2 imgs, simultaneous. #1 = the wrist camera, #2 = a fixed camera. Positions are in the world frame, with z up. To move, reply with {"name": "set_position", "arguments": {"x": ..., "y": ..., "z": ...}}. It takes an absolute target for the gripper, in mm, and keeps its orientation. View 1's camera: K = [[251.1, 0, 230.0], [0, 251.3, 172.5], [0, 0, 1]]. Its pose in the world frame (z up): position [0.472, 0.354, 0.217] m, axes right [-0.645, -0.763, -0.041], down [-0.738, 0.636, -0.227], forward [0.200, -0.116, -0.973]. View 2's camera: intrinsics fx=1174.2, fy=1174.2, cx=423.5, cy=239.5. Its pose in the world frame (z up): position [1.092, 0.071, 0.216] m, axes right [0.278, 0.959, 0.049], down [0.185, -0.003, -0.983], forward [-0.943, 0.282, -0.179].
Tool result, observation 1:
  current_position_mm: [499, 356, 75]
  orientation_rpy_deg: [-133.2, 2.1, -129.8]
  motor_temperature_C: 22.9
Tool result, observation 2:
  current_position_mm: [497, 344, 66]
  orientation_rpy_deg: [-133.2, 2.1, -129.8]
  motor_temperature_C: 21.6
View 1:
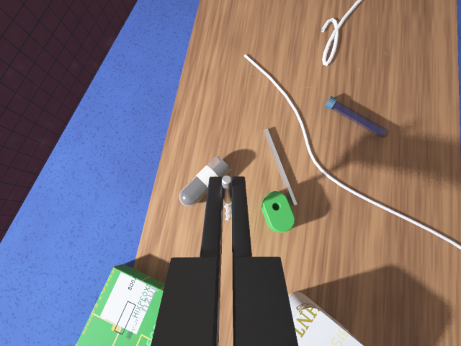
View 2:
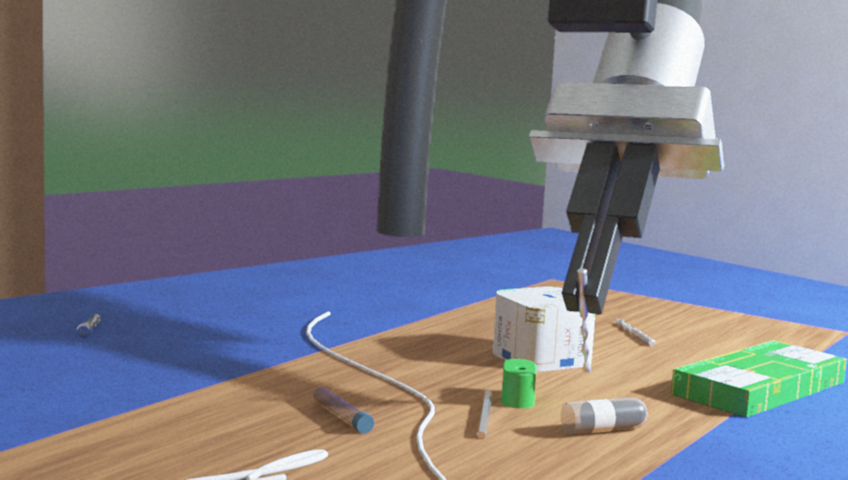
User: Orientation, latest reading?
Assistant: [-133.2, 2.1, -129.8]
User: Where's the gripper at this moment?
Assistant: [497, 344, 66]
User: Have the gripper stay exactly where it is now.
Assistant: {"name": "set_position", "arguments": {"x": 497, "y": 344, "z": 66}}
